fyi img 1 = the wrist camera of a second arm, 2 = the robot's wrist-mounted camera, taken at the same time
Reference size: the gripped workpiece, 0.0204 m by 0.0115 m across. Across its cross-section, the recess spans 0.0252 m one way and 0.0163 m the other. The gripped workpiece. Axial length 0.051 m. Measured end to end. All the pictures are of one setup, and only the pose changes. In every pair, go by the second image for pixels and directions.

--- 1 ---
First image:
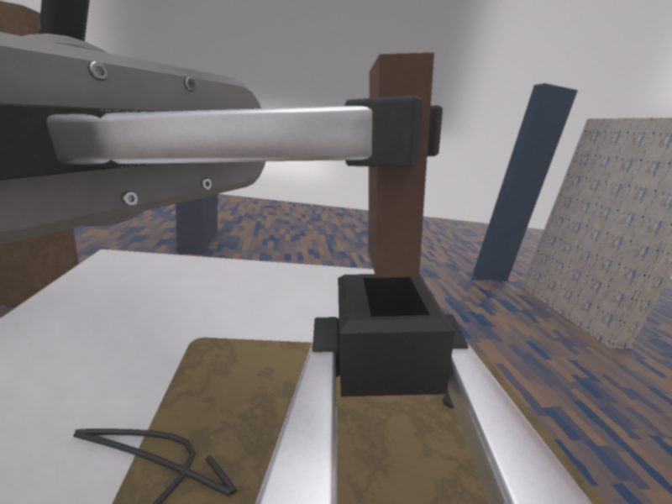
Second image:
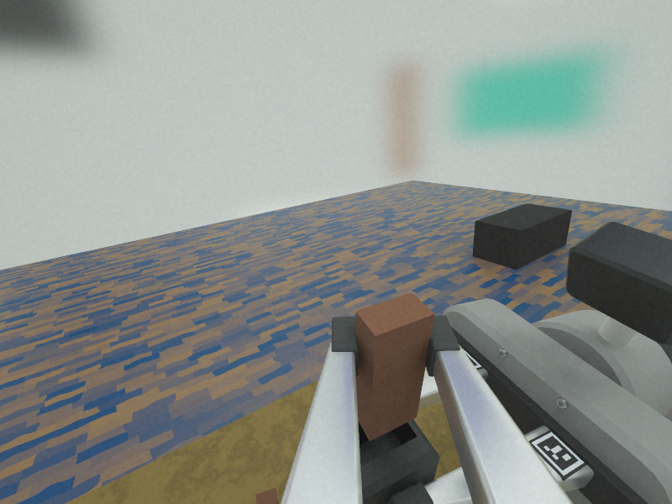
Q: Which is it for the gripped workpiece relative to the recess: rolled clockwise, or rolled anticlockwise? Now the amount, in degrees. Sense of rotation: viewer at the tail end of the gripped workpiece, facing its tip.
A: 0.0°

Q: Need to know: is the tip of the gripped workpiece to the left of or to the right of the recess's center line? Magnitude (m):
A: 0.0019 m right

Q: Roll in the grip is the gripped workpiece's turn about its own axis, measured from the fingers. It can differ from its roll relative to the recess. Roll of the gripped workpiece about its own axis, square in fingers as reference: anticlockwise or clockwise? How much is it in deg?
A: 25.2° anticlockwise

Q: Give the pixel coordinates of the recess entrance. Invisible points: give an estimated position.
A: [379, 431]

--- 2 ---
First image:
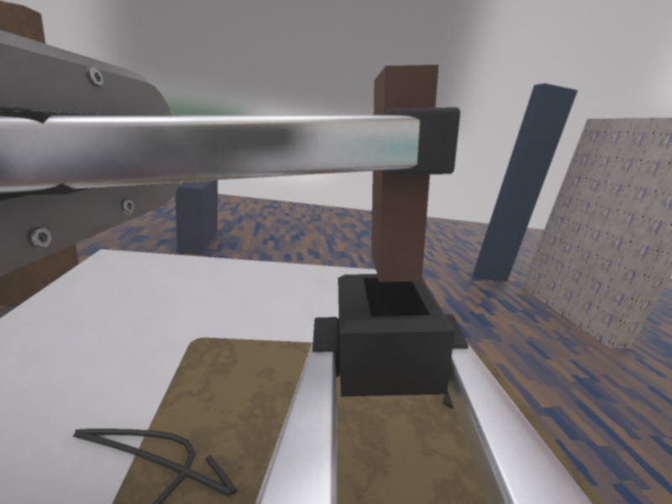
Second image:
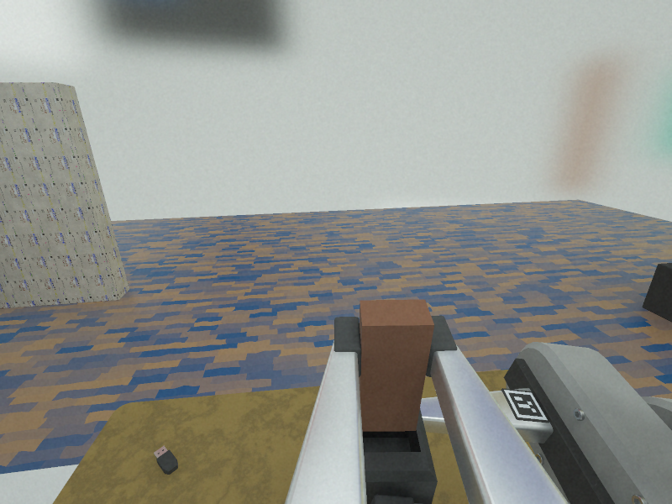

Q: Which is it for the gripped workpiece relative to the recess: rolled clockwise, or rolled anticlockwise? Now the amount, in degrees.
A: 0.0°

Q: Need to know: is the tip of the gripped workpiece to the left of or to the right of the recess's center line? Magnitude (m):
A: 0.0000 m

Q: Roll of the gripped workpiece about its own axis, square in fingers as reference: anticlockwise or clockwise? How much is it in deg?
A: 0.0°

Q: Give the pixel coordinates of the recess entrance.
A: [384, 430]

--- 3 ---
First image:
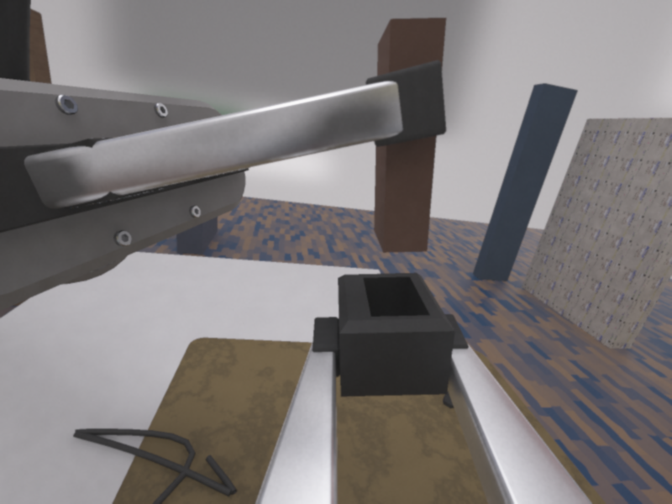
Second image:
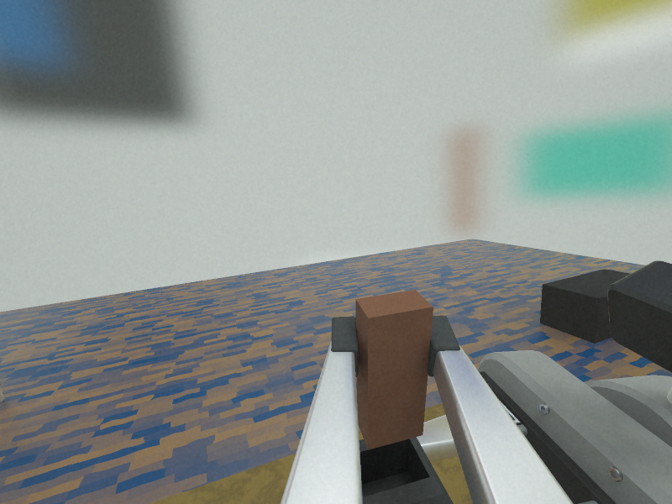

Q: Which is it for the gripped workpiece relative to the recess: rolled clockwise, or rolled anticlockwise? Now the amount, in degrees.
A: 0.0°

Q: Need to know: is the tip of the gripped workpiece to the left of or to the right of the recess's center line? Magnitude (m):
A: 0.0003 m left

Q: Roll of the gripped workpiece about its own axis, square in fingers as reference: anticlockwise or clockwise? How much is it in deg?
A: 15.1° anticlockwise

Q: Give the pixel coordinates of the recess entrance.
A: [388, 465]

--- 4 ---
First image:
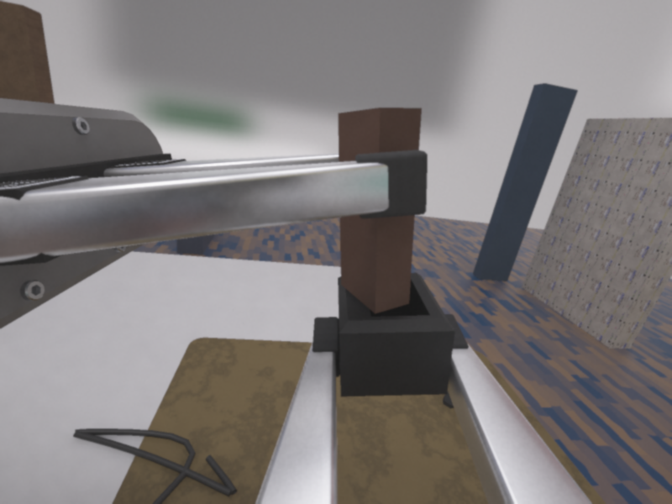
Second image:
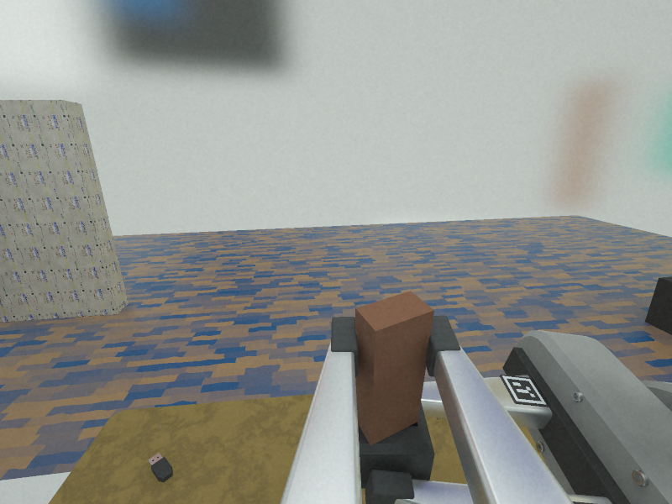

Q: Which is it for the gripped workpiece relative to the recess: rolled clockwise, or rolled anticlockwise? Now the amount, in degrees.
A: 25.9° anticlockwise

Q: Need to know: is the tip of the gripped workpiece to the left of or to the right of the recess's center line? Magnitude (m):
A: 0.0021 m right

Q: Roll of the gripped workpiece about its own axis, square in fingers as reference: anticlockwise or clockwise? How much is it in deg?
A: 25.9° anticlockwise

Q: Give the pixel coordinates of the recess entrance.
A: [381, 406]
